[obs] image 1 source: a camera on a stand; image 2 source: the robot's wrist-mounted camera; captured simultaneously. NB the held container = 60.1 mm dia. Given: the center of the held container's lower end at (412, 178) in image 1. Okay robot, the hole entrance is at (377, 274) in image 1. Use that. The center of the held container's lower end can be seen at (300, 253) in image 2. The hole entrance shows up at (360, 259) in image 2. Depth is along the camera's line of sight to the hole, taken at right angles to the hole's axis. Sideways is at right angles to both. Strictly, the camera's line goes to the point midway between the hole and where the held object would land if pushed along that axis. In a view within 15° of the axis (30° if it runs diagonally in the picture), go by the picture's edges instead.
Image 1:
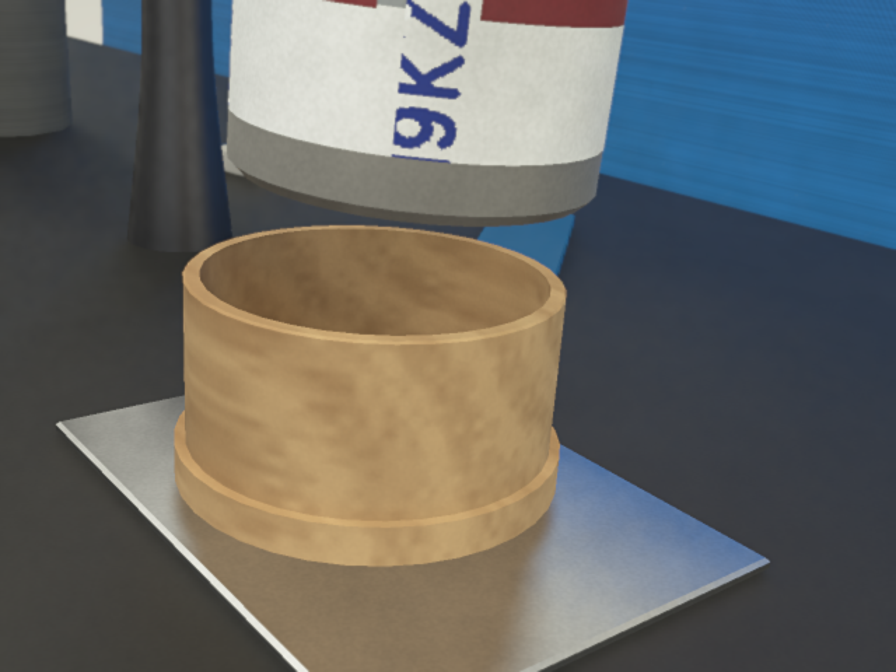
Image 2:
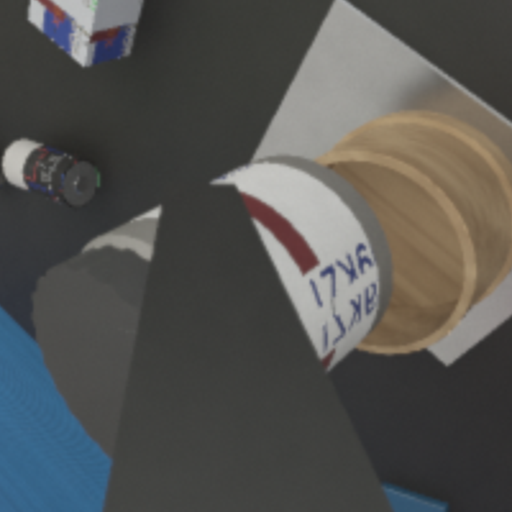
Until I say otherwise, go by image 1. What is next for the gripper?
Swing the held container's back end 3° left, pivoting on its leading end. Move the held container 5.1 mm left and 11.2 mm to the far side. Then push it straight in.
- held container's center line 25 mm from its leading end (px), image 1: (428, 21)
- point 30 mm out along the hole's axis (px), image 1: (385, 106)
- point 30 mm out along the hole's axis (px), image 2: (309, 301)
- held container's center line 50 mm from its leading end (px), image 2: (183, 332)
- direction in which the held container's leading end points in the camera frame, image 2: [0.70, -0.44, 0.57]
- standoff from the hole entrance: 20.3 mm
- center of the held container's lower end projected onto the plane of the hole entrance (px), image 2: (335, 228)
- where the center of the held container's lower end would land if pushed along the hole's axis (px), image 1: (405, 295)

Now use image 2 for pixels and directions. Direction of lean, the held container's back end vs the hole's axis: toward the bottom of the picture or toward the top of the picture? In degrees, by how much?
up, 1°
